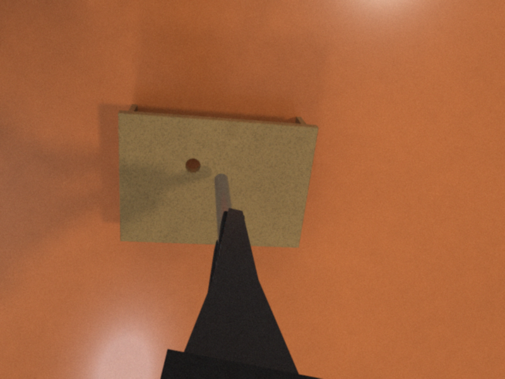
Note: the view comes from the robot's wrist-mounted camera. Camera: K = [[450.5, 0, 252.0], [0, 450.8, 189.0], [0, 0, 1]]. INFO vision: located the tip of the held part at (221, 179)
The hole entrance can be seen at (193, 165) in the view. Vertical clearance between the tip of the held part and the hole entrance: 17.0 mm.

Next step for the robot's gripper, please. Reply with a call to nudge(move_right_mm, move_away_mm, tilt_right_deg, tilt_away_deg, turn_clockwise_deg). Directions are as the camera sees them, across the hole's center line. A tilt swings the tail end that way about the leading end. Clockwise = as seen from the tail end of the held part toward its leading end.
nudge(-14.2, -1.2, 0, 0, 0)

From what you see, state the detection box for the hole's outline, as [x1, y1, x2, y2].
[185, 158, 200, 172]

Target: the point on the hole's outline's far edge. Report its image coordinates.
(193, 172)

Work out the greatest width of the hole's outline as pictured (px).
15

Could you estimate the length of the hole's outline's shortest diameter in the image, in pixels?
14

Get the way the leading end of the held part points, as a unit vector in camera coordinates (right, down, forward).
[-0.10, -0.40, 0.91]

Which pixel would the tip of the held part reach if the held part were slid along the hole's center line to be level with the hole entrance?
(220, 167)

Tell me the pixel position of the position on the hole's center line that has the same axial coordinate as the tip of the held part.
(192, 178)
